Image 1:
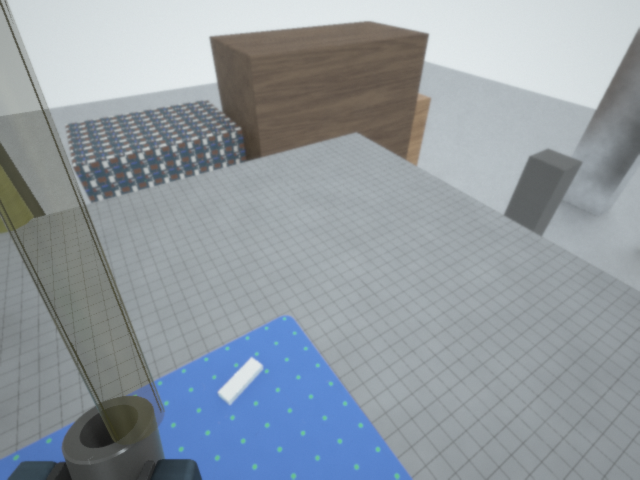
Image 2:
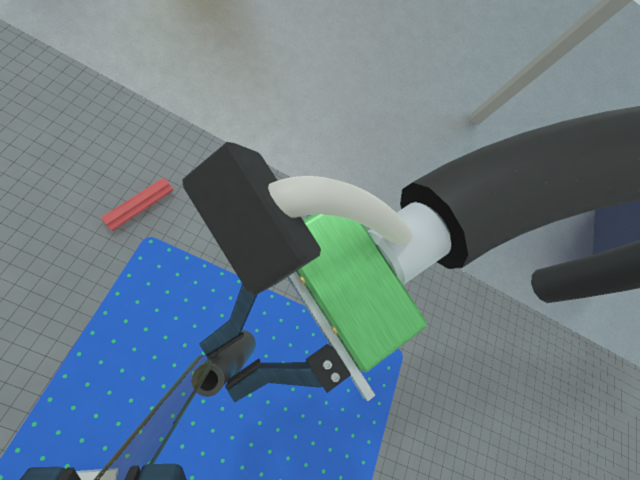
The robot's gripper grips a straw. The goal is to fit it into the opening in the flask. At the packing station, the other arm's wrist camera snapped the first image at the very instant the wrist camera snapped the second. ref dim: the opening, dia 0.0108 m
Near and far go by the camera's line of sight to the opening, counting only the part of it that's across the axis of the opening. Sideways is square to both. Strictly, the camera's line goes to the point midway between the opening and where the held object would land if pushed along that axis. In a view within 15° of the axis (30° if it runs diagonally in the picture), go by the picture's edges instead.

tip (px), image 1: [138, 421]
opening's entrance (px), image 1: [110, 424]
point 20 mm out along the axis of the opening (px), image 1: [87, 346]
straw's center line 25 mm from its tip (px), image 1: [93, 319]
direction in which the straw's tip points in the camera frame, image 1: [0.08, 0.91, 0.41]
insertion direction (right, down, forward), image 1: [0.01, 0.94, 0.34]
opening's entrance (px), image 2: [207, 380]
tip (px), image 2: [202, 364]
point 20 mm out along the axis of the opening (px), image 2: [195, 393]
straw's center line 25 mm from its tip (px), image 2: [190, 380]
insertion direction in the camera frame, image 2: [-0.04, 0.10, 0.99]
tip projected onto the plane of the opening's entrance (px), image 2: [204, 362]
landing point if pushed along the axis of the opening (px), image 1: [142, 437]

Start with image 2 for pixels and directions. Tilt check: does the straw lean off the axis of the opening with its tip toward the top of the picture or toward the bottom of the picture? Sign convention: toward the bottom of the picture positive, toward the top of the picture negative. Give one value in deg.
-1

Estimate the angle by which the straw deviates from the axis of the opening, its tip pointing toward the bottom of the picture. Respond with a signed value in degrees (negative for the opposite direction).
-1

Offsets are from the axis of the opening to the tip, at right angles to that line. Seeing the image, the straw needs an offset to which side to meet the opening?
The right

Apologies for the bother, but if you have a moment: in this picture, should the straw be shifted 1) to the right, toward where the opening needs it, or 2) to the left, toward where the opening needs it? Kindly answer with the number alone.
1

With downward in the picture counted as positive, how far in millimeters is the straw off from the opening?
-8.9 mm

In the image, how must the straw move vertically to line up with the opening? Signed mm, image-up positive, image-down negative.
-8.9 mm
